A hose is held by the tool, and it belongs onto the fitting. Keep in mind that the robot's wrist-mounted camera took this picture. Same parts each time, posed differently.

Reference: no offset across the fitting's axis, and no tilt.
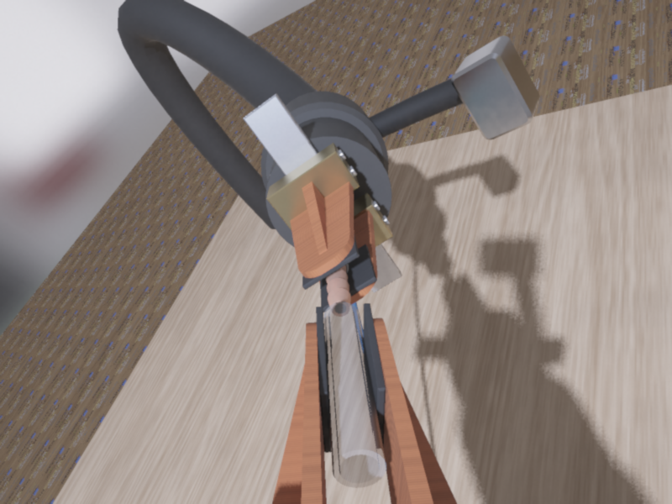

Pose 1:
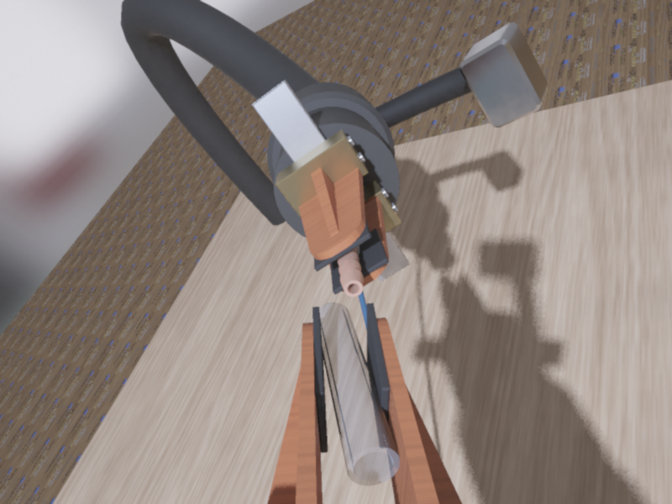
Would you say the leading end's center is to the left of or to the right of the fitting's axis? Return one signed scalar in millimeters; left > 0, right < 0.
6.6
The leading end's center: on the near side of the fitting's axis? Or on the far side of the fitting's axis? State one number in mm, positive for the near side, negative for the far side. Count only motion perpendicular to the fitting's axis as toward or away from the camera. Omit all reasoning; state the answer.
-4.4
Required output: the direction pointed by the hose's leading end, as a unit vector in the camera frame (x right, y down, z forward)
[-0.15, -0.41, 0.90]

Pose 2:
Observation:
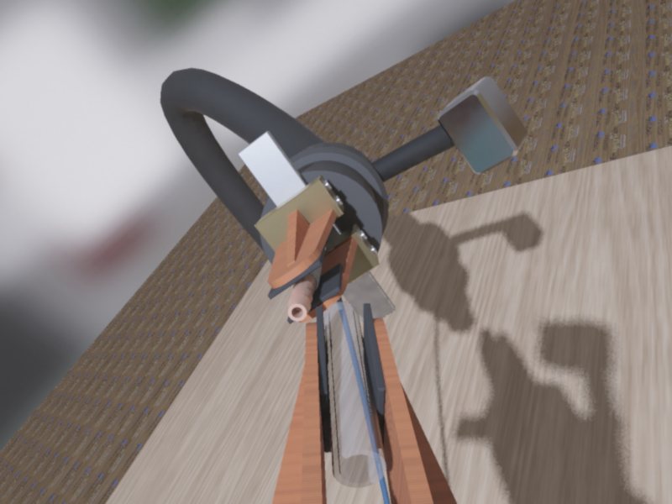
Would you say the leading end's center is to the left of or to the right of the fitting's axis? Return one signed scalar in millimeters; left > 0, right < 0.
-11.9
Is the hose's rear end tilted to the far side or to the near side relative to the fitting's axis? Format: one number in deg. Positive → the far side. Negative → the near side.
8.1
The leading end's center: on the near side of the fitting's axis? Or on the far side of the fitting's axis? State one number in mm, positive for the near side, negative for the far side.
2.5
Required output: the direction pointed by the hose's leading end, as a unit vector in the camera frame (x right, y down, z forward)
[-0.05, -0.43, 0.90]

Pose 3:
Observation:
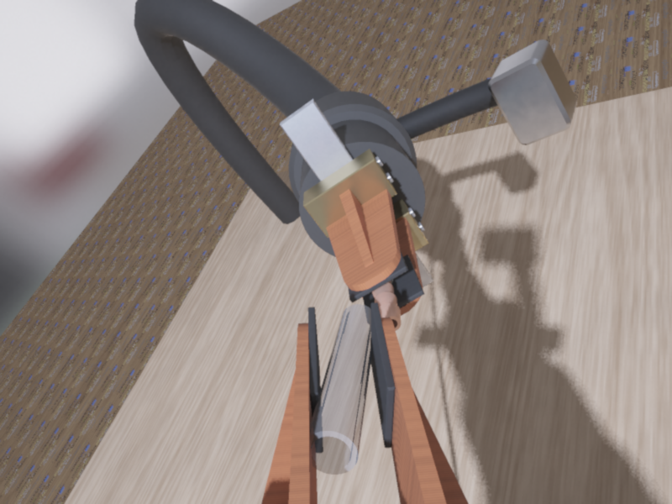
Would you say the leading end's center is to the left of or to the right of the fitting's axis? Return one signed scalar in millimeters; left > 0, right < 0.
8.3
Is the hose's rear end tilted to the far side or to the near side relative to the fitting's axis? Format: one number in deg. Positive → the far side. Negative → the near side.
-8.4
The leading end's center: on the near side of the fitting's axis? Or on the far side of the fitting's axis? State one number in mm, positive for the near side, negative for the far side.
4.6
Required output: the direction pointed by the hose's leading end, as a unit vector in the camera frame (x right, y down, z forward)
[0.15, -0.34, 0.93]

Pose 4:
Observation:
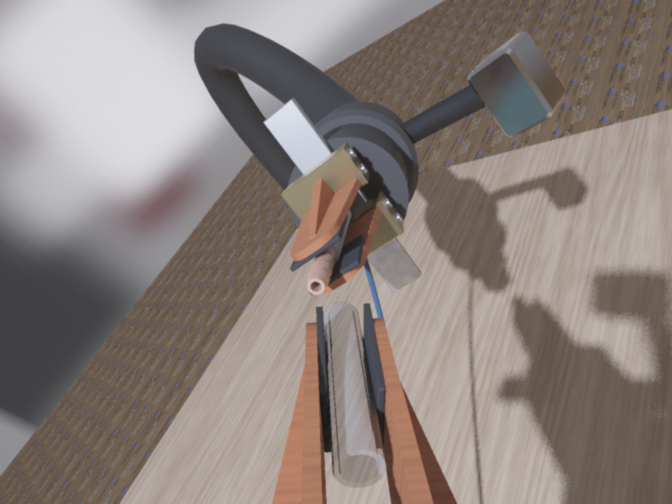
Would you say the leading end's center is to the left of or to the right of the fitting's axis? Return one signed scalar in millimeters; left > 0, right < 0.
-8.9
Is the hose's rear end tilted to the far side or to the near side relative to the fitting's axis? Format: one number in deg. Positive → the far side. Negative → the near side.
0.5
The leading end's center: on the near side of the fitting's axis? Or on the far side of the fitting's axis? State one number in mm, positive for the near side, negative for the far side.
-1.1
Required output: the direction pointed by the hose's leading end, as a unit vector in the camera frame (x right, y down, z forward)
[-0.05, -0.43, 0.90]

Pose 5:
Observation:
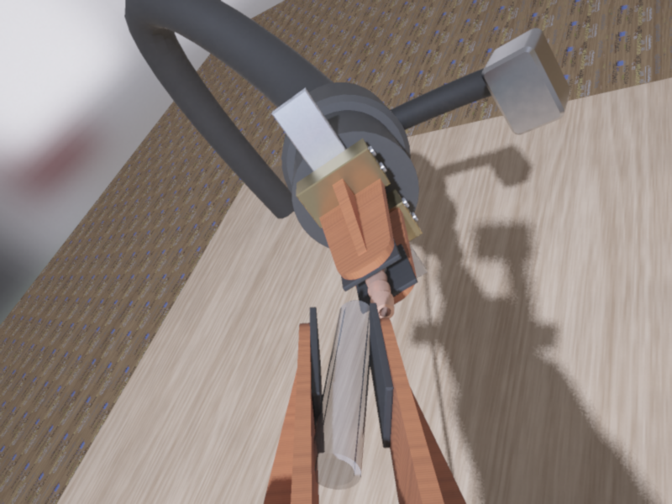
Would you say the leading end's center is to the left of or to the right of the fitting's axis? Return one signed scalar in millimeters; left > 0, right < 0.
7.6
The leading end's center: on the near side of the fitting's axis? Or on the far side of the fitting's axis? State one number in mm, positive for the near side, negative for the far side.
2.4
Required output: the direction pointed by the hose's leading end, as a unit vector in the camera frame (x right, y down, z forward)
[0.12, -0.46, 0.88]

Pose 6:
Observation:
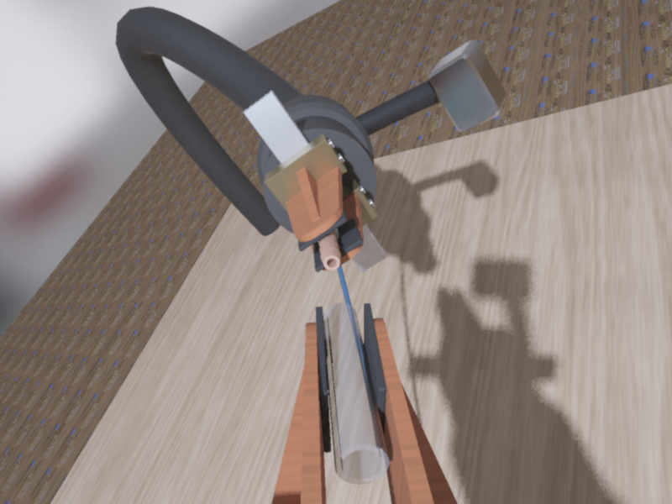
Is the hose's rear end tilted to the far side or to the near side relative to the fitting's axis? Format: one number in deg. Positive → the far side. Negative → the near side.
0.3
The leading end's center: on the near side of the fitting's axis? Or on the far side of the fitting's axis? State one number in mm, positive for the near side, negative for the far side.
-3.3
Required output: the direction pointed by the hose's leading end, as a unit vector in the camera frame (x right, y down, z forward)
[-0.07, -0.40, 0.91]
